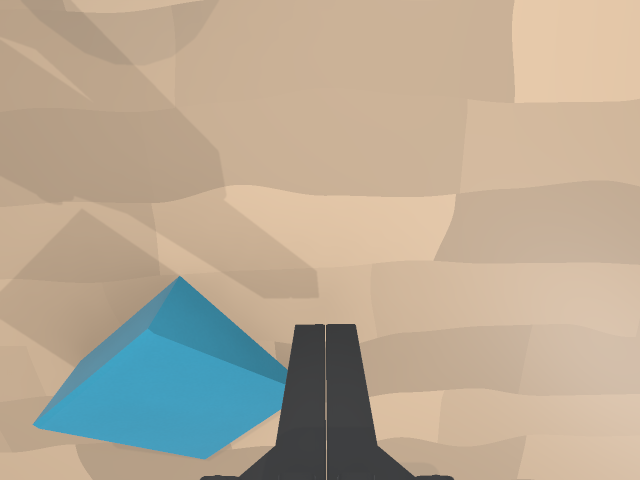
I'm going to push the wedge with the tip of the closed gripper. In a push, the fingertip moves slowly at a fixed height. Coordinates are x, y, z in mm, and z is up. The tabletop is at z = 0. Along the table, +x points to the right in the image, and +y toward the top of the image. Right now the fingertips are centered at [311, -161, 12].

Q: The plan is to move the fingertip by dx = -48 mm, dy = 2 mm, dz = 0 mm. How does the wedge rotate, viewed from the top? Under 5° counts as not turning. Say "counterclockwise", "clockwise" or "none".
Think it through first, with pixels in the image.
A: The push goes from [325, 336] to [158, 331].
In the image, it goes mostly left.
The center of mass is at [168, 379]. Projected to the push's height, it's at [165, 387].
The push's line passes above the center of mass.
Pushing left, above the center of mass, turns it counterclockwise.
Answer: counterclockwise

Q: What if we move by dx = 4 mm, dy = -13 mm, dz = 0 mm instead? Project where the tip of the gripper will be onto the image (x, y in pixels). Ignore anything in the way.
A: [338, 371]

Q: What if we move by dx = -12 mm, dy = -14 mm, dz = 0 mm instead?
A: [286, 375]
